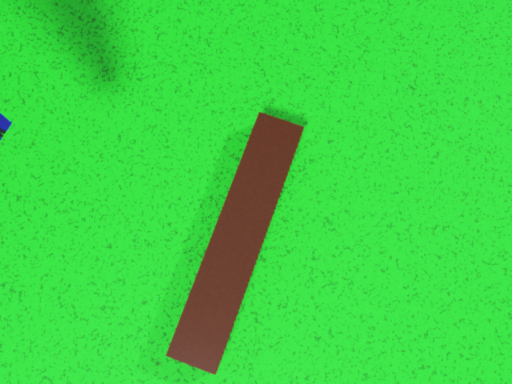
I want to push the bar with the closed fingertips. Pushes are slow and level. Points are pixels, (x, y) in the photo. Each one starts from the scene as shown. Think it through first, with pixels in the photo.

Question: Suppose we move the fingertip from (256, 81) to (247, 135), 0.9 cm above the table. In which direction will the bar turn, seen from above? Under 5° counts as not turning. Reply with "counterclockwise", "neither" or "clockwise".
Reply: Center of mass: (239, 236)
Looking along the push, its line passes 0.5 cm right of the center of mass.
The fingertip meets that side 70° from head-on, so it slides along it, and the force ends up near the center of mass.
Answer: neither

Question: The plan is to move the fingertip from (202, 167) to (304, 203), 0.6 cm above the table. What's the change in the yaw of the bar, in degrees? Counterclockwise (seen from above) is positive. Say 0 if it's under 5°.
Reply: Center of mass: (239, 236)
Looking along the push, its line passes 2.9 cm left of the center of mass.
Pushing on the left turns it clockwise.
Answer: -34
